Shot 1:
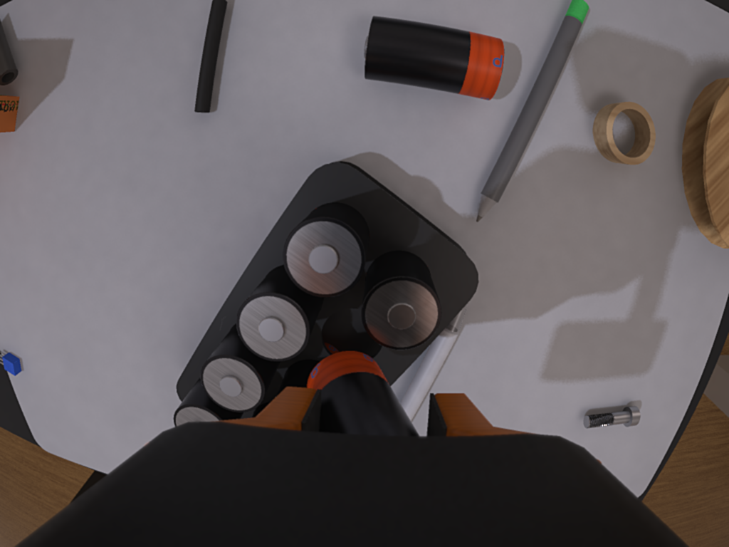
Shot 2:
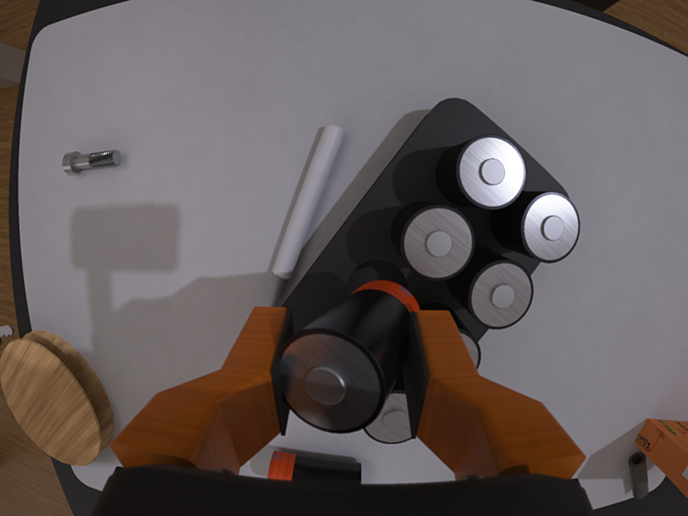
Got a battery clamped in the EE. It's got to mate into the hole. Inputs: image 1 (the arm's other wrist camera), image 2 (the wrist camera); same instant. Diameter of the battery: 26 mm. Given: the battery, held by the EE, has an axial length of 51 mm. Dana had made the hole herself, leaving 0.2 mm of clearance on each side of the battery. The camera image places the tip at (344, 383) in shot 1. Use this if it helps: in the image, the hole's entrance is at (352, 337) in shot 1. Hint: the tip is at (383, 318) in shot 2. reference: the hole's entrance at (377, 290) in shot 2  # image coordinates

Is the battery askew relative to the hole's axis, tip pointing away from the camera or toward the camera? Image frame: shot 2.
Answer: away
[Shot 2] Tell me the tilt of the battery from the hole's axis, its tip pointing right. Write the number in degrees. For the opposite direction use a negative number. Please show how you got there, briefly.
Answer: Tip at (383, 318)
50 mm back along its center line: (326, 384)
If it were straight, that would be at (399, 394)
The difference has a component of 69.9 px left
At about 4.71 px/mm, that's 69.9 / 4.71 = 14.8 mm
Its back end leans asin(14.8 / 50) = 17° that way, so its tip points right
Answer: 17
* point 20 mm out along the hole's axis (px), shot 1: (348, 361)
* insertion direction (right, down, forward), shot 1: [0.05, -0.30, 0.95]
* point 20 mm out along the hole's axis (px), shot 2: (380, 304)
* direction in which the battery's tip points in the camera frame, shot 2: [0.33, -0.14, 0.93]
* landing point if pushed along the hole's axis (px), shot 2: (377, 291)
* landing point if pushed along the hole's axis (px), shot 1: (352, 337)
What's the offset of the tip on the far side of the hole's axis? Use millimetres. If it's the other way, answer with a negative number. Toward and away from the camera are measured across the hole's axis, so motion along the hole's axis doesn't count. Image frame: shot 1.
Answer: -0.1
